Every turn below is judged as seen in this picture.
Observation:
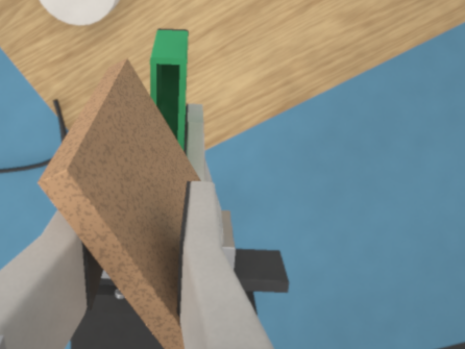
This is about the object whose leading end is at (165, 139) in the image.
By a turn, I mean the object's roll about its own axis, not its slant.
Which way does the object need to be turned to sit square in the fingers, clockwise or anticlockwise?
Clockwise
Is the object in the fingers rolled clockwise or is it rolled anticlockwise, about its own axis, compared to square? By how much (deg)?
30° anticlockwise
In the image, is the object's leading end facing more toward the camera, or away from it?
Away
